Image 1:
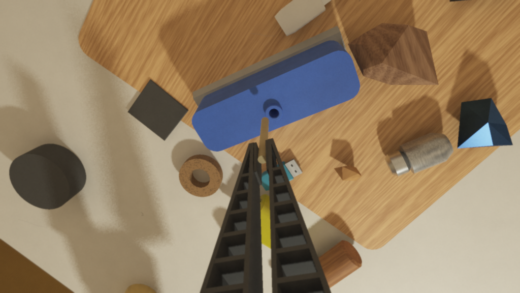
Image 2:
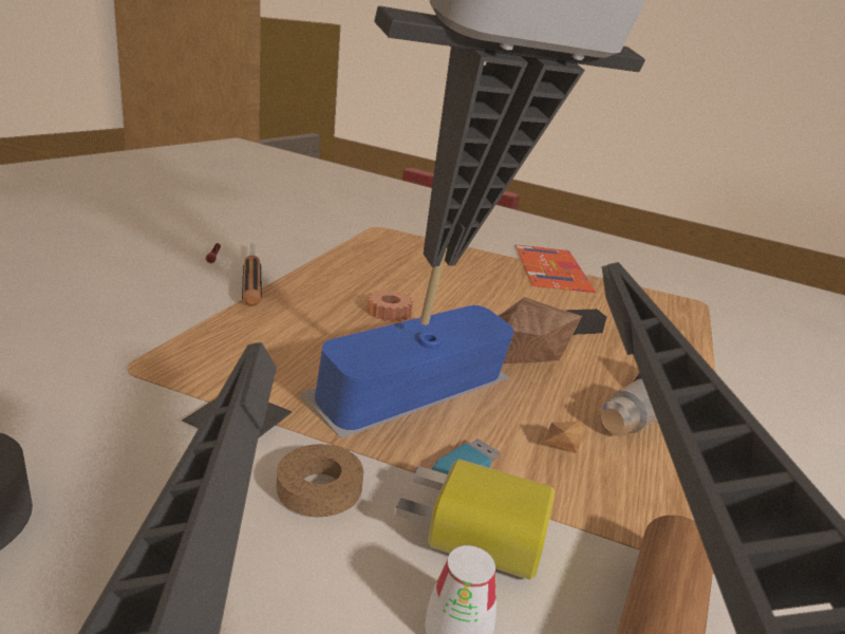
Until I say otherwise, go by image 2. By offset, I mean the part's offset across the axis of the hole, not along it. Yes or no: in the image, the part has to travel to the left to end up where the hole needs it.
No
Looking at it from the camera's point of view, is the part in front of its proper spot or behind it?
front
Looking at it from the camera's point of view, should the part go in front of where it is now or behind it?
behind
